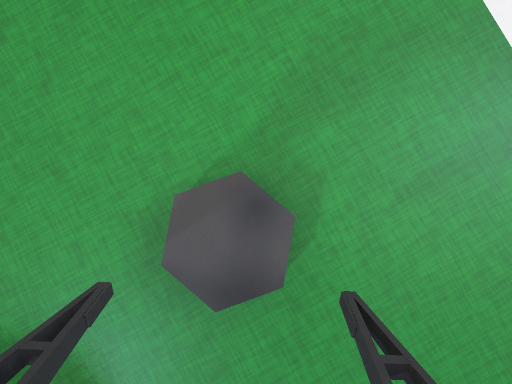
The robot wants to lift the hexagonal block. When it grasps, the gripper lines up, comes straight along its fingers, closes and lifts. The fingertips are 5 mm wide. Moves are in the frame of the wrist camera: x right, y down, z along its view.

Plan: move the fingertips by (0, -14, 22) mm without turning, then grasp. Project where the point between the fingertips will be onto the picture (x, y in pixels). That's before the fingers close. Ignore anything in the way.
(231, 240)

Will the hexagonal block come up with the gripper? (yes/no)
yes
